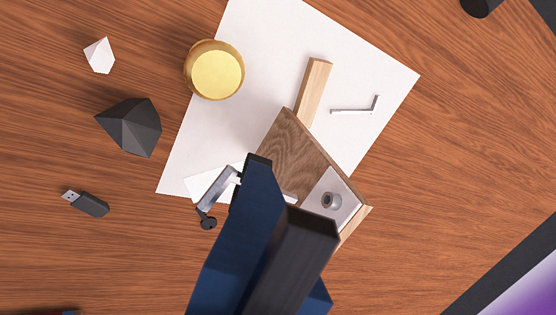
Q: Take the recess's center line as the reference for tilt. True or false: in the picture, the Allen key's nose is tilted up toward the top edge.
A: False
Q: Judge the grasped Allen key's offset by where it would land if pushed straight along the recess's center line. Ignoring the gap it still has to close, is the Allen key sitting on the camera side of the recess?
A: Yes
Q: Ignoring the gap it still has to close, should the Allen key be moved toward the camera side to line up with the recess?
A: No
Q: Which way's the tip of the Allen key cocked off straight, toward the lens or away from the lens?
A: Away
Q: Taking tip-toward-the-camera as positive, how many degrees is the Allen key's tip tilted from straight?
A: -20 degrees
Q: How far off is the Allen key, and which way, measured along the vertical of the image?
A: 5 mm toward the bottom
